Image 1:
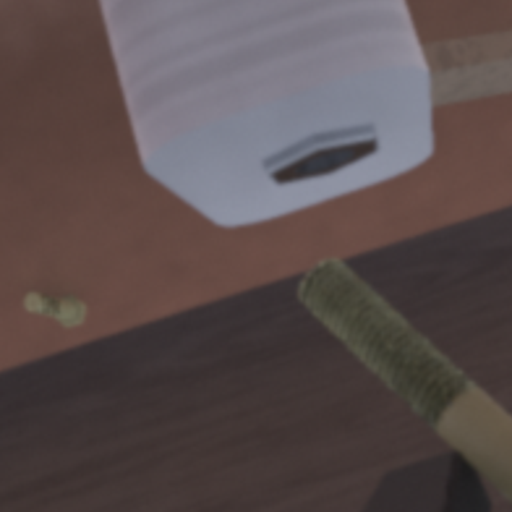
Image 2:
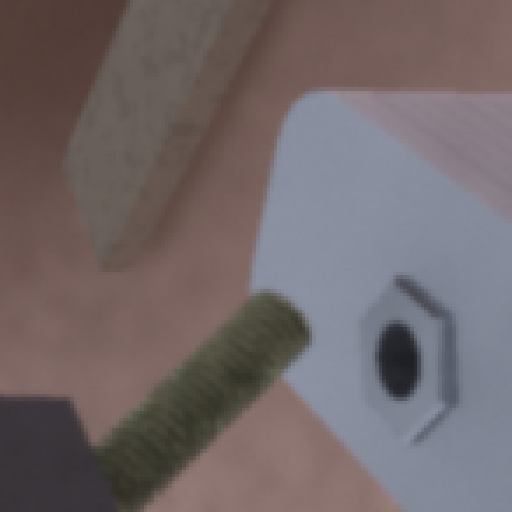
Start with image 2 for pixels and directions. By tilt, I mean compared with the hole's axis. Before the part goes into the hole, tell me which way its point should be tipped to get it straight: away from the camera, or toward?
Toward
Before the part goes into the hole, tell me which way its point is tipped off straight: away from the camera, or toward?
Away
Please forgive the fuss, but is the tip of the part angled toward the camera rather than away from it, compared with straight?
No
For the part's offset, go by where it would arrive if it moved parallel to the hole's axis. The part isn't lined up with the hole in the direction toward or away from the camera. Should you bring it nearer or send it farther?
Farther
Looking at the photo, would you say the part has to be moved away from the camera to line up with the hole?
Yes
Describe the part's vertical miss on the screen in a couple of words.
Too far up
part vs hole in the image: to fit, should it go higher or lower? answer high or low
low
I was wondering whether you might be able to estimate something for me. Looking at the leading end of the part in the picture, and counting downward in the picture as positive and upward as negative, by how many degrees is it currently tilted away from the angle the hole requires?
-34°
